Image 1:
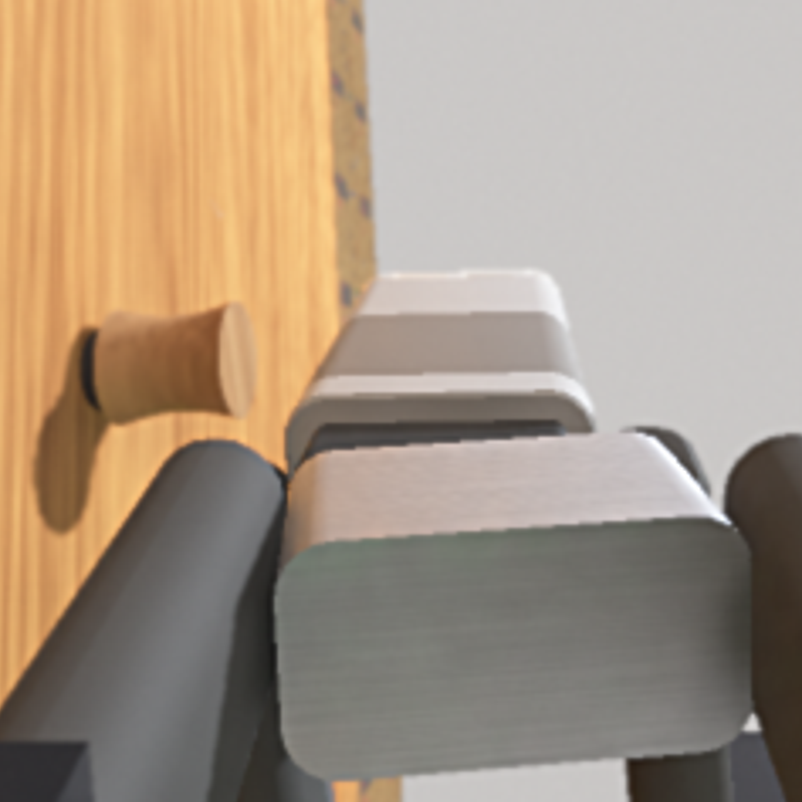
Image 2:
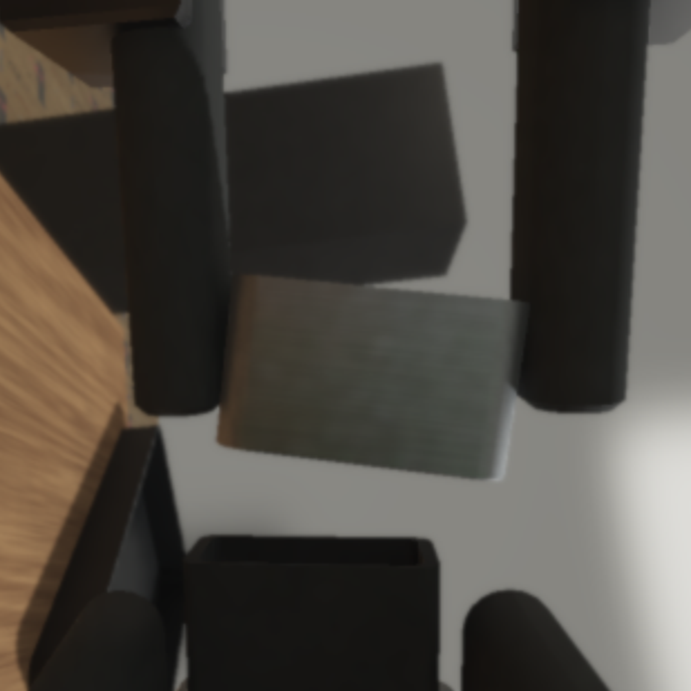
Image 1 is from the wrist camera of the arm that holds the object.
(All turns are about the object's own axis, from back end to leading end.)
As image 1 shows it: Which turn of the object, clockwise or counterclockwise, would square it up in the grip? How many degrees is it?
Clockwise, 1°
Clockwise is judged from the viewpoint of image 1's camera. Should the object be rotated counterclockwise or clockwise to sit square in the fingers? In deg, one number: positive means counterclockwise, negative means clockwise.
-1
